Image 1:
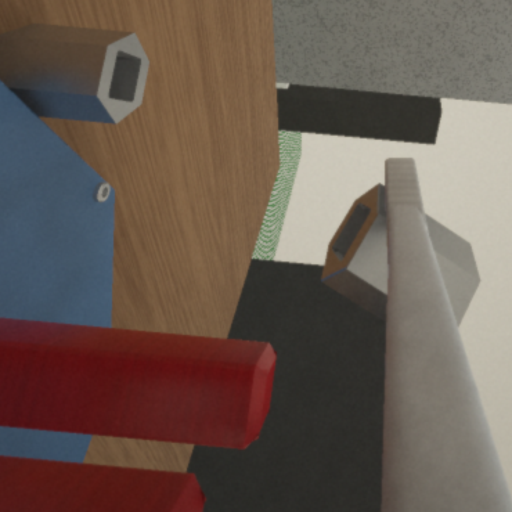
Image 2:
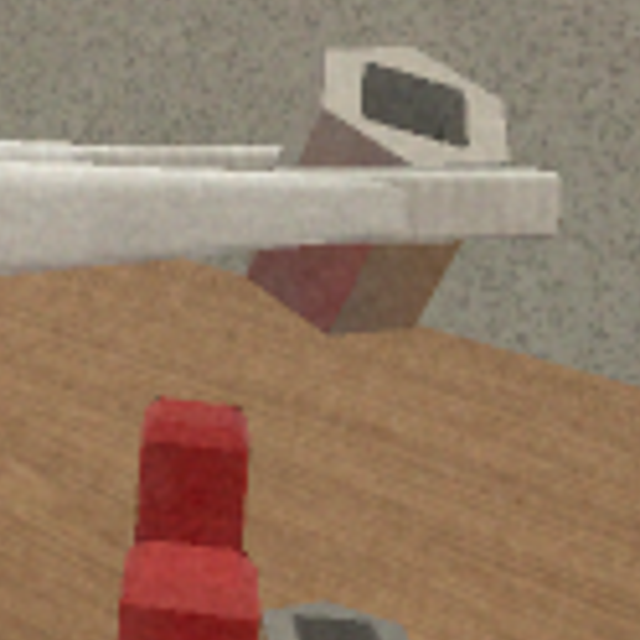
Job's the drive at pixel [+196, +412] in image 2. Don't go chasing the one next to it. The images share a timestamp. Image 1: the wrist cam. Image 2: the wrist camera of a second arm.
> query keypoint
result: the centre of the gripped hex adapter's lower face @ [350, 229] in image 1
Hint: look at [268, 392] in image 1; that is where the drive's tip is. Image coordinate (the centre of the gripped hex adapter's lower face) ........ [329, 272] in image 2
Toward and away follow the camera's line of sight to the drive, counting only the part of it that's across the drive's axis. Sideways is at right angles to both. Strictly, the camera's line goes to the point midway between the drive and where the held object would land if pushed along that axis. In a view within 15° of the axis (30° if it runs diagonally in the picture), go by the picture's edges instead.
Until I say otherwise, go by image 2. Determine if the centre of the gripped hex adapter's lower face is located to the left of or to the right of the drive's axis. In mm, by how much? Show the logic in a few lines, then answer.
Leading end at [329, 272], drive at [196, 412]
Gap along the axis ≈ 12.2 mm
Pushed straight on, it lands at [321, 359]
Its miss has a component of 120.2 px to the right
Scale that way ≈ 8.04 px/mm
Offset = 120.2 / 8.04 = 15.0 mm
Final answer: 15.0 mm right

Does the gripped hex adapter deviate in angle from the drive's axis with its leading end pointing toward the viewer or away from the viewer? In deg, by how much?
27° away

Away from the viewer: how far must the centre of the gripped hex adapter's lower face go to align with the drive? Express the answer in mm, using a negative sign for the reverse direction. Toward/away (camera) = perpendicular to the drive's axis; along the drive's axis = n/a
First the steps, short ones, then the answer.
Image 2: leading end at [329, 272], drive at [196, 412]
Image 1: leading end at [350, 229], drive at [268, 392]
Let g be the gap along the axis, d the offset away from image 2's camera, and s the offset to the right in image 2
s ≈ 14.9 mm
In image 2 it looks 20.4 mm out along the axis: 0.95 g + 0.31 d - 0.01 s = 20.4
In image 1 it looks -32.2 mm across the axis (down is positive): -0.94 d - 0.33 s = -32.2
Solving: g = 12.2 mm, d = 29.0 mm
Final answer: -29.0
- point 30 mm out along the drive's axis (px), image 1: [427, 407]
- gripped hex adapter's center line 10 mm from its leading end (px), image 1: [384, 251]
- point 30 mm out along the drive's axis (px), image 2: [214, 169]
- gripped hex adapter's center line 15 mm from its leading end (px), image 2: [371, 189]
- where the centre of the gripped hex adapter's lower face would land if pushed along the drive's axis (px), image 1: [300, 225]
